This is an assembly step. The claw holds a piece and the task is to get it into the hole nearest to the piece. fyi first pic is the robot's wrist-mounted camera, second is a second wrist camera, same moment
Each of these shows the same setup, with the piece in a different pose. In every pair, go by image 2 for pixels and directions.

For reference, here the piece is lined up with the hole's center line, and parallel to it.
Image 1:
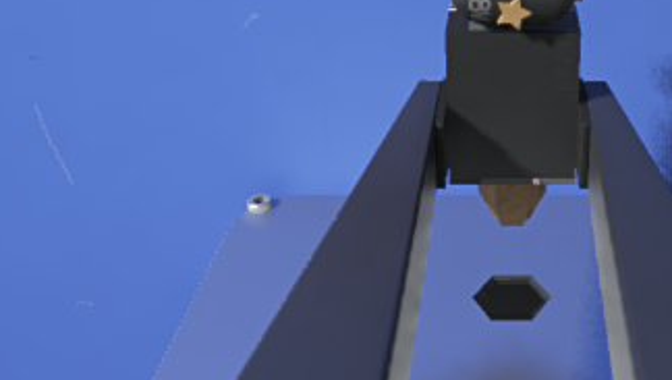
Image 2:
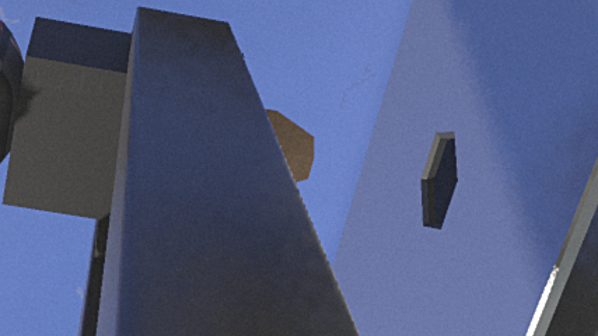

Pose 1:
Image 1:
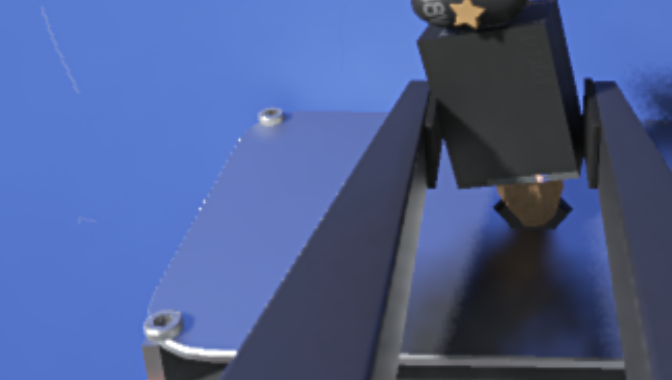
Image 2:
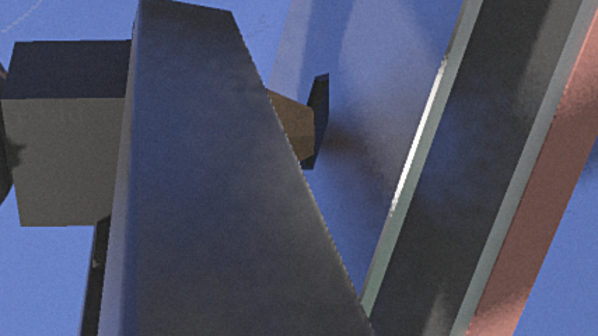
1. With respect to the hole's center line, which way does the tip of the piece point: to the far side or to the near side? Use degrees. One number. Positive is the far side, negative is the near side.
-9.4
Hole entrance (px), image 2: (314, 122)
